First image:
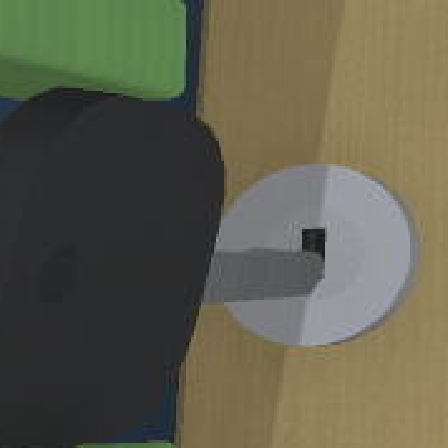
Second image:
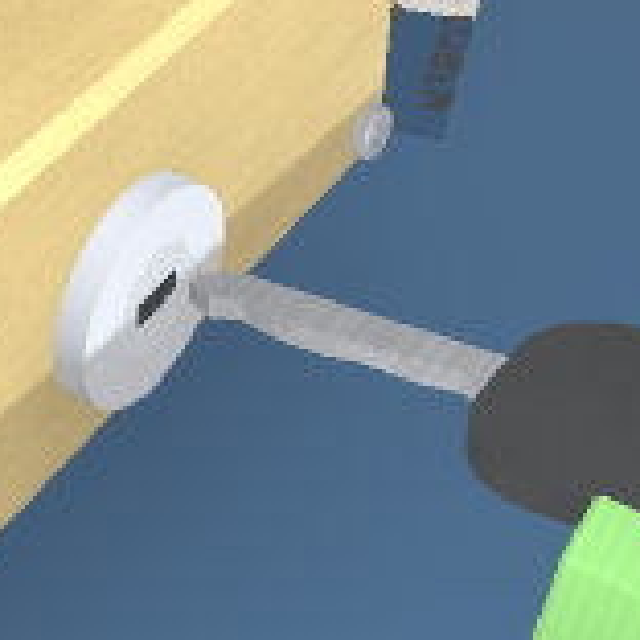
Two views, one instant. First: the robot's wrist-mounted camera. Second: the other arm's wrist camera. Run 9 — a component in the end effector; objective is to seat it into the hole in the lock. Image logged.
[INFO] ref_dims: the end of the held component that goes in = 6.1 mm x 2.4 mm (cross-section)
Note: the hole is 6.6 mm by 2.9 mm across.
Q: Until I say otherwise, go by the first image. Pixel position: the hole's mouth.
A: [313, 253]
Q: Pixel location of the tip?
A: [313, 269]
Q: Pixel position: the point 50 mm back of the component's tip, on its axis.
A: [61, 271]
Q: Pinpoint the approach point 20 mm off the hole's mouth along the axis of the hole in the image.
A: [224, 239]
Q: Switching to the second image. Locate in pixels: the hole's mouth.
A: [156, 298]
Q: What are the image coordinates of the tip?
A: [193, 287]
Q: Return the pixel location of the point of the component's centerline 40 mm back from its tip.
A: [584, 413]
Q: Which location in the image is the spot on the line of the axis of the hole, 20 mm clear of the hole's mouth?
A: [334, 383]
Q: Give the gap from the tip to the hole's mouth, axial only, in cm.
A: 0.29 cm
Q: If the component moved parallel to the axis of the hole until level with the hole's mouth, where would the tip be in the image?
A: [169, 275]
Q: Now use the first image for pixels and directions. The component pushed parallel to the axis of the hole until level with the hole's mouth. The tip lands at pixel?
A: [323, 270]
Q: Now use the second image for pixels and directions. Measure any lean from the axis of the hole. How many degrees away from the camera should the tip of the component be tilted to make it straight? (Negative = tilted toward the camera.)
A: -2.1°
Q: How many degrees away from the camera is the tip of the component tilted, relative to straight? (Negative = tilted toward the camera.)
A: 2.1°
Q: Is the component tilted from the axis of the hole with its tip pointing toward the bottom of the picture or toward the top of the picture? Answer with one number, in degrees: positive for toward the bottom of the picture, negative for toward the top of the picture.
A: 6.6
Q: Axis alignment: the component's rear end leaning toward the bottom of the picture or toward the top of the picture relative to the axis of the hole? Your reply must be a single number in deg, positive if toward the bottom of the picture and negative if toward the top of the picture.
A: -6.6
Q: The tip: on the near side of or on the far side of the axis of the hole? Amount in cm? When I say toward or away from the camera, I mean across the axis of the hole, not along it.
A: Far side, 0.04 cm
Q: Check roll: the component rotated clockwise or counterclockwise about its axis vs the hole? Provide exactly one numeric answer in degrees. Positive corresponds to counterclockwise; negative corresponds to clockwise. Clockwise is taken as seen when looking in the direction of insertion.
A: -10.4
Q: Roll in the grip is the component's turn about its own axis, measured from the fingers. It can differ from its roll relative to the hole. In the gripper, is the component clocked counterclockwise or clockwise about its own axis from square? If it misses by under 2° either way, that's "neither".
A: Clockwise
